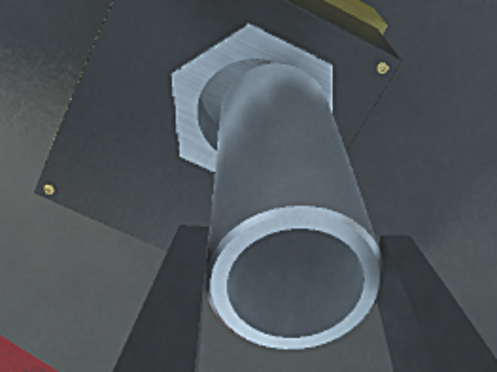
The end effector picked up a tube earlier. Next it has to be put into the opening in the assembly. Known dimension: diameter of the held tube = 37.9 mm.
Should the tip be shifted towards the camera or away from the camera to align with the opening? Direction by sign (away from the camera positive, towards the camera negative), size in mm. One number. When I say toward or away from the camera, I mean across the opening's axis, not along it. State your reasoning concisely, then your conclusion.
Tip at (275, 116), opening at (254, 113)
Gap along the axis ≈ 5.3 mm
Pushed straight in, it lands at (274, 110)
Its miss has a component of 0.9 px towards the camera
Scale that way ≈ 2.6 px/mm
Offset = 0.9 / 2.6 = 0.3 mm
=> +0.3
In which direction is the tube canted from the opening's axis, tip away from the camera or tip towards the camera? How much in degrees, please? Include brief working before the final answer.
If it were straight, the tube would be seen about 24° from end-on
It's seen about 22° from end-on
Its rear end leans 24 - 22 = 2° towards the camera, so its tip points away from the camera
=> 2° away
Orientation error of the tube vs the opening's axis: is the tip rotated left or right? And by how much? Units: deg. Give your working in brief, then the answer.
Tip at (275, 116)
50 mm back along its center line: (283, 183)
If it were straight, that would be at (285, 188)
The difference has a component of 1.0 px left
At about 3.65 px/mm, that's 1.0 / 3.65 = 0.3 mm
Its rear end leans asin(0.3 / 50) = 0° that way
=> 0°
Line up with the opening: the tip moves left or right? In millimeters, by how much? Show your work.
Tip at (275, 116), opening at (254, 113)
Gap along the axis ≈ 5.3 mm
Pushed straight in, it lands at (274, 110)
Its miss has a component of 20.3 px right
Scale that way ≈ 2.83 px/mm
Offset = 20.3 / 2.83 = 7.2 mm
=> 7.2 mm left
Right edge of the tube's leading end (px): (329, 110)
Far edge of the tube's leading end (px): (279, 164)
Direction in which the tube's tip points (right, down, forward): [0.05, -0.37, 0.93]
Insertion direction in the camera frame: [0.04, -0.40, 0.92]
